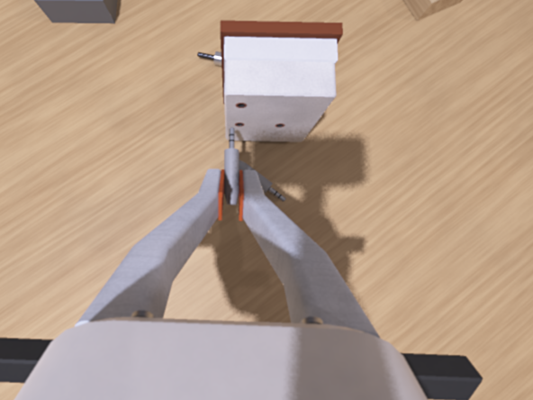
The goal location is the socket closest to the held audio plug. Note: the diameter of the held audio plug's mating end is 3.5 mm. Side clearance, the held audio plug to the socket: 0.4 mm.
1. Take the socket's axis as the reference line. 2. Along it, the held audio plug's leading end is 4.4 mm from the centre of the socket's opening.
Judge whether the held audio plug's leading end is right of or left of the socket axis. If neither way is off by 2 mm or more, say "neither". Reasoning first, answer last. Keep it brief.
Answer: Leading end at [231, 128], socket at [239, 124]
Gap along the axis ≈ 4.4 mm
Pushed straight in, it lands at [231, 121]
Its miss has a component of 7.7 px left
Scale that way ≈ 1.64 px/mm
Offset = 7.7 / 1.64 = 4.7 mm
=> left

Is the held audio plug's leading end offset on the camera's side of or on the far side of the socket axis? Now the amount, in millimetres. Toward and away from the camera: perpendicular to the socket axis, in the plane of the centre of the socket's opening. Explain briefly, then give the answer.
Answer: Leading end at [231, 128], socket at [239, 124]
Gap along the axis ≈ 4.4 mm
Pushed straight in, it lands at [231, 121]
Its miss has a component of 3.0 px towards the camera
Scale that way ≈ 0.68 px/mm
Offset = 3.0 / 0.68 = 4.4 mm
=> camera's side, 4.4 mm

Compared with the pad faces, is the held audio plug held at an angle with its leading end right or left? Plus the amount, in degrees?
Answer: left, 2°
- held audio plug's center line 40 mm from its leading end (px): [231, 194]
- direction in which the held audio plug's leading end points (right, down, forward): [0.01, -0.98, 0.18]
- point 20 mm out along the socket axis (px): [238, 155]
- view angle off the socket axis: 67°
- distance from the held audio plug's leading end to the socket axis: 6.5 mm
